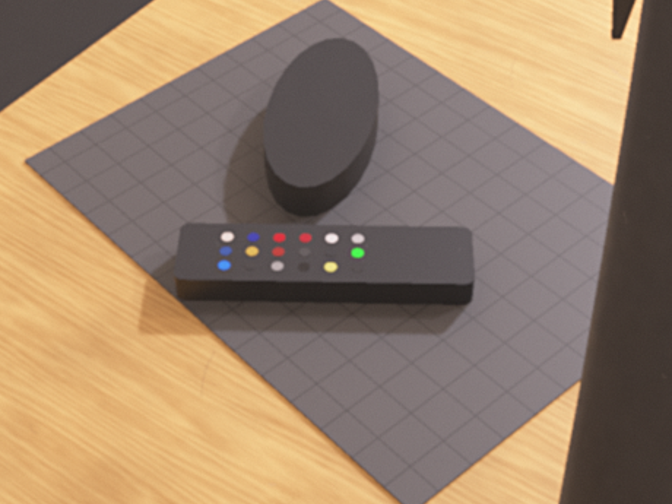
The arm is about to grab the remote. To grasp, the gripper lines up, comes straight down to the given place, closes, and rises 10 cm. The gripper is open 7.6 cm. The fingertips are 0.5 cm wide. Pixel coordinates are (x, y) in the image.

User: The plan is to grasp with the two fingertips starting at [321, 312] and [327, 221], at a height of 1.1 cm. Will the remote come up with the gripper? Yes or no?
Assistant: Yes
